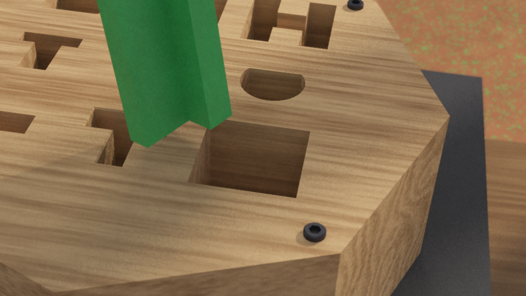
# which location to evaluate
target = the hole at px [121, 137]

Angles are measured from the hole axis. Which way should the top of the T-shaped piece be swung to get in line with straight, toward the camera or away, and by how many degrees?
Toward the camera, 5°
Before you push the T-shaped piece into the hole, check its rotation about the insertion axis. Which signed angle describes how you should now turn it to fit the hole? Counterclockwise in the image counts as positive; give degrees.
+32°
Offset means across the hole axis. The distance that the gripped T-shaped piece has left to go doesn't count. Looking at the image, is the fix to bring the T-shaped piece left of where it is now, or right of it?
The fix is to bring it left.
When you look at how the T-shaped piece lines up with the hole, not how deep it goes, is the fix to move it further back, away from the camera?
Yes
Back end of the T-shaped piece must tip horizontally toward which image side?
Right
